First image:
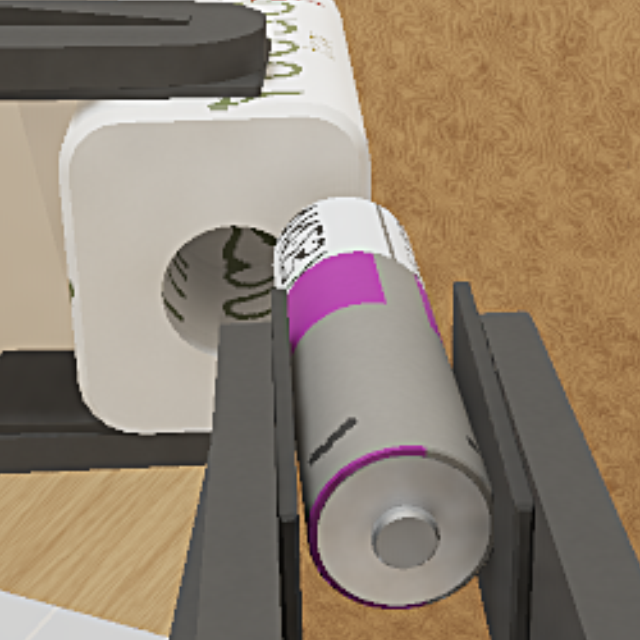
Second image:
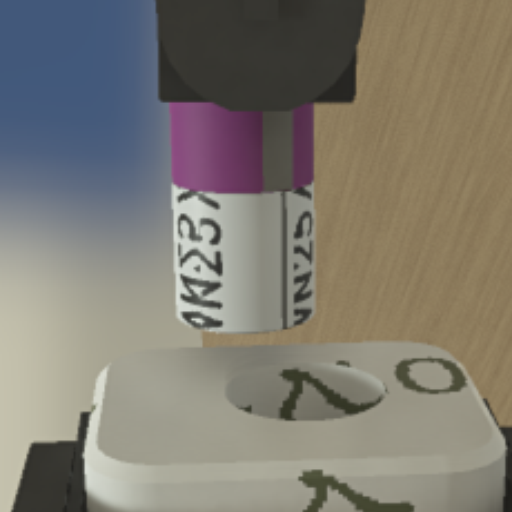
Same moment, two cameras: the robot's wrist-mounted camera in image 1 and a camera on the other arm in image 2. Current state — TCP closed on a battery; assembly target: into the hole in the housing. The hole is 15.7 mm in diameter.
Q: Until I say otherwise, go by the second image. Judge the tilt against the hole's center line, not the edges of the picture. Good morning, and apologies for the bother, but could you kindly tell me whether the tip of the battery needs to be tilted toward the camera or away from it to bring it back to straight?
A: Away
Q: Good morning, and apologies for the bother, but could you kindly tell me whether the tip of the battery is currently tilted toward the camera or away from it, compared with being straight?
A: Toward
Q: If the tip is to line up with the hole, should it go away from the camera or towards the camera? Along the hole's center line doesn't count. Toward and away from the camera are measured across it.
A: Towards
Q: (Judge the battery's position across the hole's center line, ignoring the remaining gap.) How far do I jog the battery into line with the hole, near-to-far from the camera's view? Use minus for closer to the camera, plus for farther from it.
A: -10.9 mm
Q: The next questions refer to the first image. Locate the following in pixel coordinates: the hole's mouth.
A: (235, 293)
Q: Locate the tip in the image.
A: (342, 260)
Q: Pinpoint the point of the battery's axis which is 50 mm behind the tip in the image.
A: (404, 532)
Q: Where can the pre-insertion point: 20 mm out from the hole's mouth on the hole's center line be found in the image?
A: (233, 382)
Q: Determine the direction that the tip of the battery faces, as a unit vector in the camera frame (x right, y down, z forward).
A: [-0.10, -0.39, 0.91]
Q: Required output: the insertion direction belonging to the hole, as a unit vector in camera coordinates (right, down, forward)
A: [-0.06, -0.39, 0.92]
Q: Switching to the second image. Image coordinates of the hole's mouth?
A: (304, 390)
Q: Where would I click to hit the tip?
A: (245, 315)
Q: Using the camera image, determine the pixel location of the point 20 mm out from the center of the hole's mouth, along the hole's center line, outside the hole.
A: (304, 187)
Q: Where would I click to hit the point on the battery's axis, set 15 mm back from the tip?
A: (243, 172)
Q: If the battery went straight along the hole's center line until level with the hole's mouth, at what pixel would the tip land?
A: (246, 352)
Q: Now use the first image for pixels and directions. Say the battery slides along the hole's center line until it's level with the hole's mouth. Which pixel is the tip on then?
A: (340, 244)
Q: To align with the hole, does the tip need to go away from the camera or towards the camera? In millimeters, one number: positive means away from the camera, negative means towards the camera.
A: 5.0
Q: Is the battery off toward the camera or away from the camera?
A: toward the camera
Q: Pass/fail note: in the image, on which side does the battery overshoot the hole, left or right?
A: Right
